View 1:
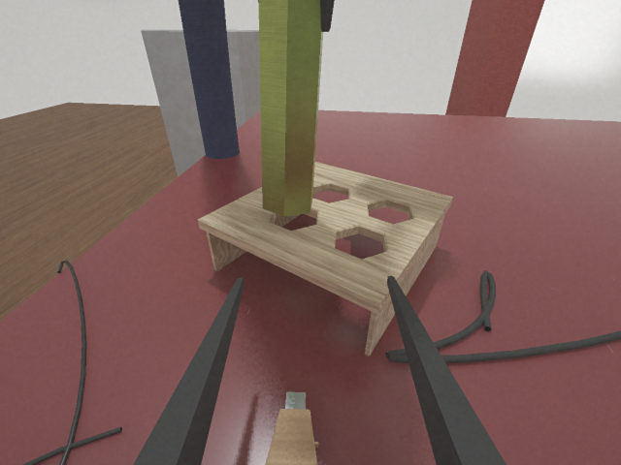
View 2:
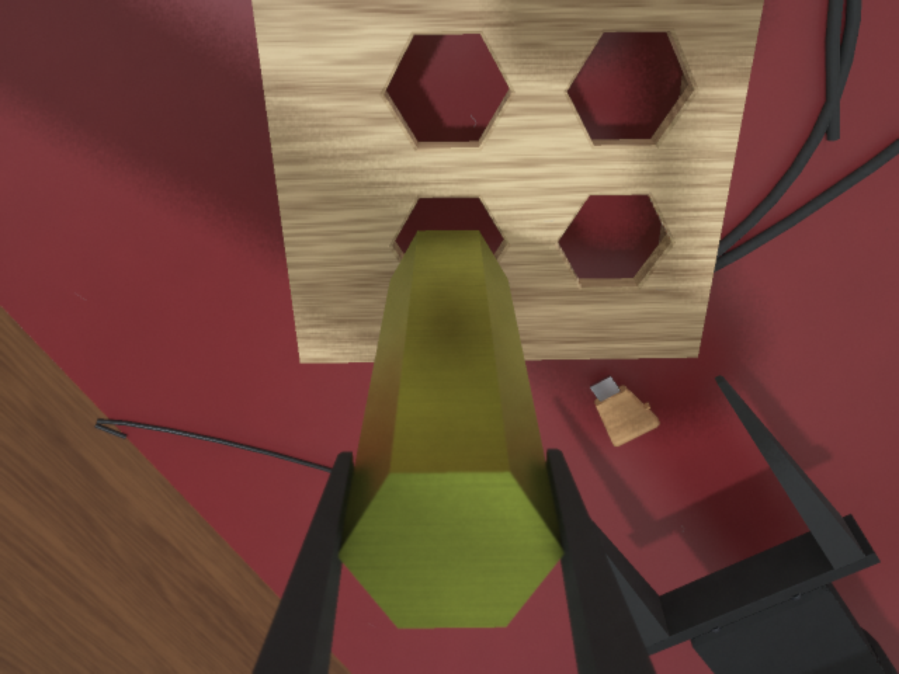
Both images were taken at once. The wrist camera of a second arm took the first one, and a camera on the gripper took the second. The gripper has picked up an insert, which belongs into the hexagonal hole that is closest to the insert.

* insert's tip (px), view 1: (288, 205)
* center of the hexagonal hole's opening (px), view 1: (294, 216)
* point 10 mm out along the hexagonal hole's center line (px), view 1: (294, 204)
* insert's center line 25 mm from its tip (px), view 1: (289, 171)
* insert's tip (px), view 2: (448, 279)
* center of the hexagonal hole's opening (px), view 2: (449, 246)
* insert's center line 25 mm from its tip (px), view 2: (449, 309)
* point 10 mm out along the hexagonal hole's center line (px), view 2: (449, 258)
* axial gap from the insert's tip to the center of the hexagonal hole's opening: 12.1 mm
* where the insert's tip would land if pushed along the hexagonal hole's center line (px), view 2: (448, 263)
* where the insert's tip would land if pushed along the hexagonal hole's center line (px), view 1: (289, 219)
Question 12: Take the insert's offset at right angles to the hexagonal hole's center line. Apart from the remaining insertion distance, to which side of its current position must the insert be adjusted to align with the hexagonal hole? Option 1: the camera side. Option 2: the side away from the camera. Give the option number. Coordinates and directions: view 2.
1
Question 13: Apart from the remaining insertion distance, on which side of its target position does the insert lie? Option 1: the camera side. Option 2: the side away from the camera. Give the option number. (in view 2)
2
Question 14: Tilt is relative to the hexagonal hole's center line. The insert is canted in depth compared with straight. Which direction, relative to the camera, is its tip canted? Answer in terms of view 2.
Away from the camera
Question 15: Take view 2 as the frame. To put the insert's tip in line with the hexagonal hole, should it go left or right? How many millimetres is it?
0.5 mm right
